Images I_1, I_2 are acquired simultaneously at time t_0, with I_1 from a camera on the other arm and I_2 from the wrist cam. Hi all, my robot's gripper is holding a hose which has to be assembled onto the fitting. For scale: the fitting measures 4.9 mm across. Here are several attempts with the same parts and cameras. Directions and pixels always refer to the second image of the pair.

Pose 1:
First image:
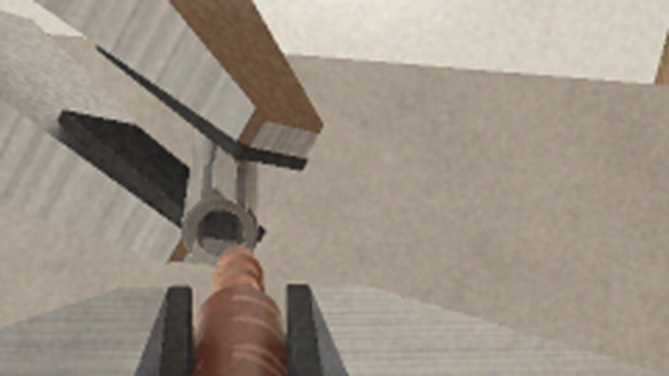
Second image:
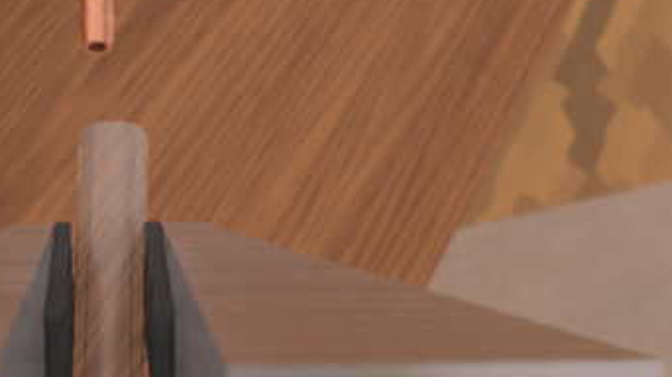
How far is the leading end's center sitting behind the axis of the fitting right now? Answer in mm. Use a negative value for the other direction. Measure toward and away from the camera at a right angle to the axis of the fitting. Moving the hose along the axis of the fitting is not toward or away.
-1.1

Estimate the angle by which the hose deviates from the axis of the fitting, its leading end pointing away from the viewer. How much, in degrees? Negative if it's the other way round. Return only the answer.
0
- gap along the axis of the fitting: 13.0 mm

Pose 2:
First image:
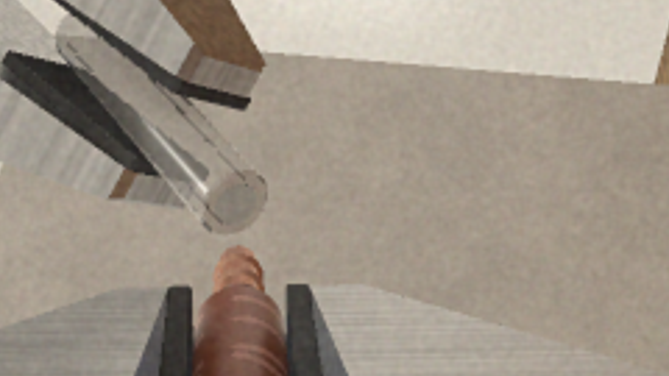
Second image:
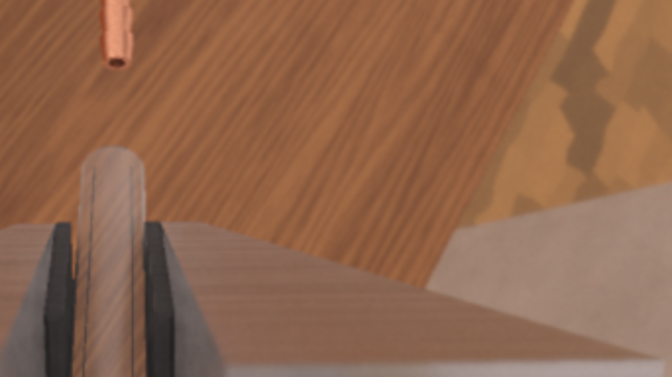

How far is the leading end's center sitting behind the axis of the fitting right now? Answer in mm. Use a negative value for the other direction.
-0.7

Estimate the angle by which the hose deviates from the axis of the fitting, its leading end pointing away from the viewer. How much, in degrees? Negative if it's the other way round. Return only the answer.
32
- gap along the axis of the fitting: 16.7 mm

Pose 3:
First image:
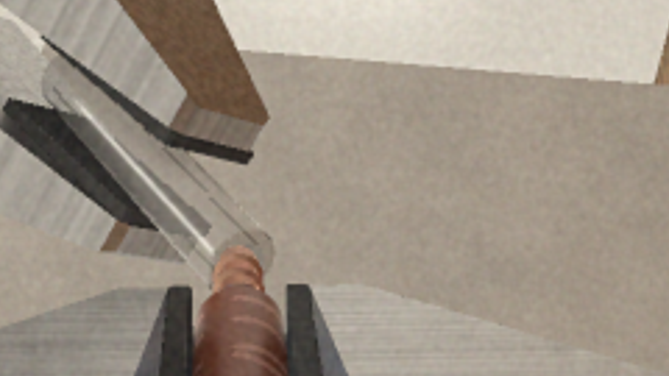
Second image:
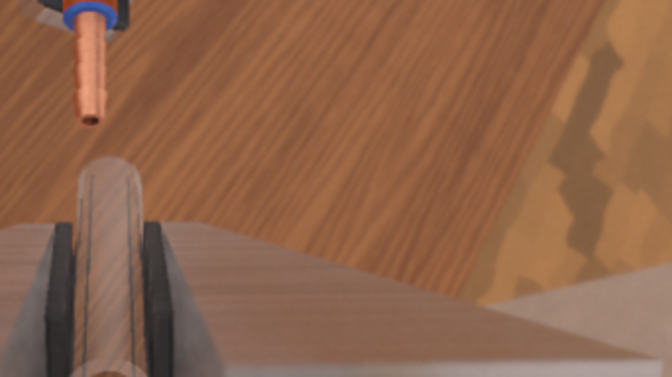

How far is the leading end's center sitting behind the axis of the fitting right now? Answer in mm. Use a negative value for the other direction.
1.9

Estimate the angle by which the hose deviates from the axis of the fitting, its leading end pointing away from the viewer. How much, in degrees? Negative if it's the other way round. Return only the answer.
35
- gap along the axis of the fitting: 8.6 mm

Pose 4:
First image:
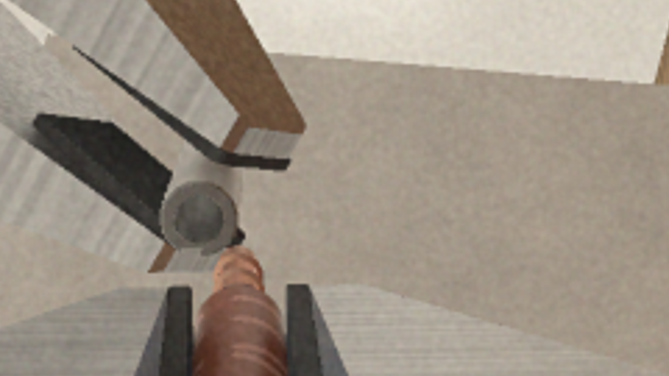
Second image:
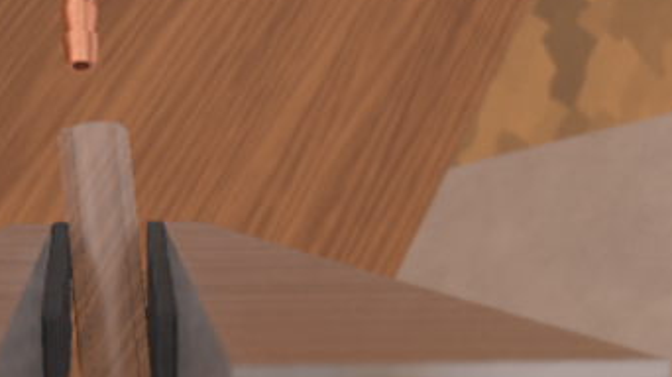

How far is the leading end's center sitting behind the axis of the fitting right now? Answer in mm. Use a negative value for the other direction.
-4.1

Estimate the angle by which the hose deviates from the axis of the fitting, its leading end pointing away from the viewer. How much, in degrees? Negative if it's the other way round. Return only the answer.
-4
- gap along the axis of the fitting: 11.0 mm

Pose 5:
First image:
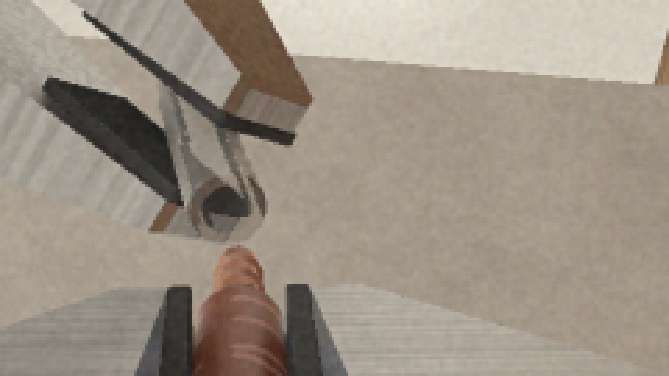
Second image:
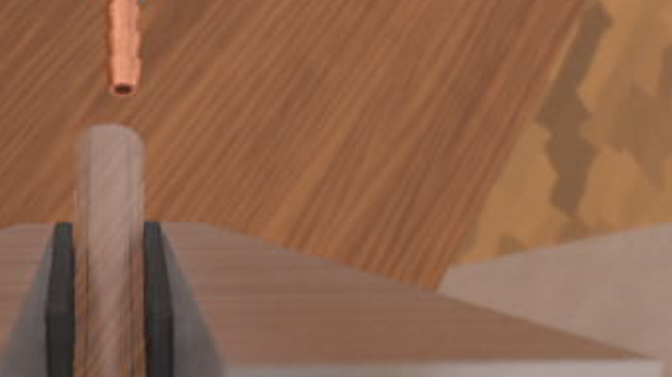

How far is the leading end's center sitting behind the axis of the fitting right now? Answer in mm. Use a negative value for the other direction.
-2.4

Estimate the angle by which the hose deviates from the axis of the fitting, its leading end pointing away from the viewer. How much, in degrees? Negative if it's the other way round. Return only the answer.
8
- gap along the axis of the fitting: 9.0 mm
